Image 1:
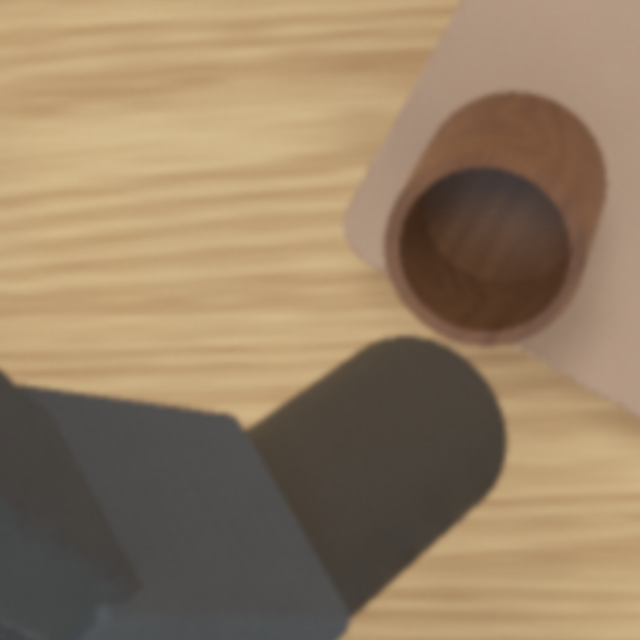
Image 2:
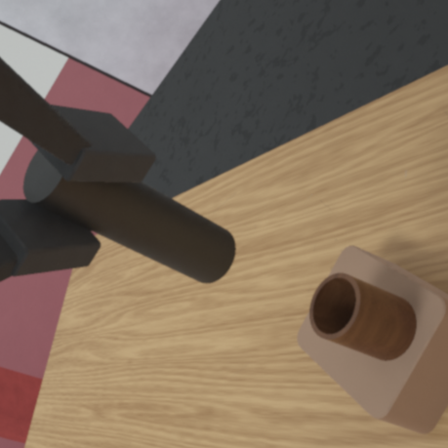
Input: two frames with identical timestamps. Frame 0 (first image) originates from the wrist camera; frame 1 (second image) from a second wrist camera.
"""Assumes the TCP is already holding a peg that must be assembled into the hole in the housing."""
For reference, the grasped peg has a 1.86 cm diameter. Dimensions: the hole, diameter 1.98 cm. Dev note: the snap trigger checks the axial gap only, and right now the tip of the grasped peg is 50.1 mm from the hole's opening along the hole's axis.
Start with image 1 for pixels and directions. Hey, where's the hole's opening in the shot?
(483, 251)

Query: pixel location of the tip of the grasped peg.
(417, 428)

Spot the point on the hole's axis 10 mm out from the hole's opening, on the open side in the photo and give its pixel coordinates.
(471, 280)

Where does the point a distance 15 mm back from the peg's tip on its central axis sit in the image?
(344, 486)

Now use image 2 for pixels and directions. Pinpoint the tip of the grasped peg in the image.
(211, 255)

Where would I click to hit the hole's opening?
(333, 305)

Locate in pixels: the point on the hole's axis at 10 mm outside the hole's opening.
(311, 296)

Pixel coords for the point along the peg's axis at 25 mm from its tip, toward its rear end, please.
(157, 226)

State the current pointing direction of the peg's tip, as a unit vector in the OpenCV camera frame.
[0.72, 0.40, 0.57]

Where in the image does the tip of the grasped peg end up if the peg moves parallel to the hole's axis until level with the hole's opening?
(332, 303)

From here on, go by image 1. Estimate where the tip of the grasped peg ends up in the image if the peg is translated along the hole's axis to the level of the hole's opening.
(490, 256)

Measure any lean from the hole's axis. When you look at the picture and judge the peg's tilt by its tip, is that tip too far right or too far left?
The tip is too far right.

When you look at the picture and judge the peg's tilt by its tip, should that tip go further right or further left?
The tip should go further left.
